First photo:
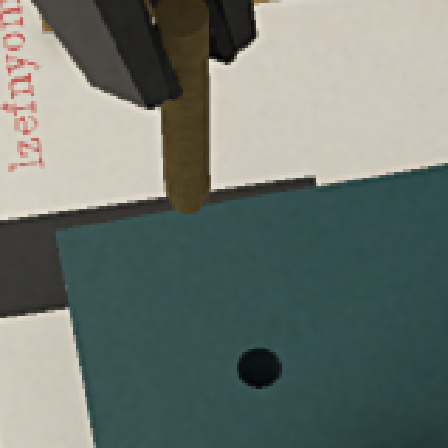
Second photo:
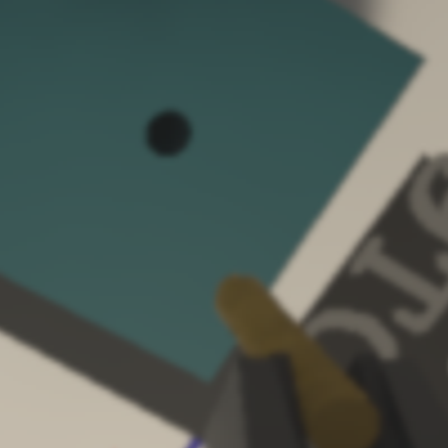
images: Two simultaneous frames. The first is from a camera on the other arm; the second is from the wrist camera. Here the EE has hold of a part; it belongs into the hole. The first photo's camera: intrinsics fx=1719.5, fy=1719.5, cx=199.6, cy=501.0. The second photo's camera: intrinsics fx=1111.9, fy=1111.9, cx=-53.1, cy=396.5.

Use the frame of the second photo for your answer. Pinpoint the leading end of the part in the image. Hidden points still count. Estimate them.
(233, 290)

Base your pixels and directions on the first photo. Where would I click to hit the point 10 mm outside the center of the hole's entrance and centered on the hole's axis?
(260, 335)

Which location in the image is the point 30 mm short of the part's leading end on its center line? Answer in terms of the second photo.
(316, 393)

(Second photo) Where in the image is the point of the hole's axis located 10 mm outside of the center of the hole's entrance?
(183, 147)

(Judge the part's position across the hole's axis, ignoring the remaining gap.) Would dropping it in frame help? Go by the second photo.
No

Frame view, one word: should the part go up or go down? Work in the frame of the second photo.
up

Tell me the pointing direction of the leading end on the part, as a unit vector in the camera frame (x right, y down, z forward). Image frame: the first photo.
[0.01, 0.37, 0.93]

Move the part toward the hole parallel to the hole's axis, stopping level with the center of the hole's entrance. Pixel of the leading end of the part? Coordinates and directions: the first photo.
(192, 318)

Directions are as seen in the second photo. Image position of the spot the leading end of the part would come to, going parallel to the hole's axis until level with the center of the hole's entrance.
(178, 222)

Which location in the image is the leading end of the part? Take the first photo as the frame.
(188, 201)

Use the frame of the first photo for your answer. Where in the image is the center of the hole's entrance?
(259, 367)

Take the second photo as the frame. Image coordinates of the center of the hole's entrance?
(168, 133)

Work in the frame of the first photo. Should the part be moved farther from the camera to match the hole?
No
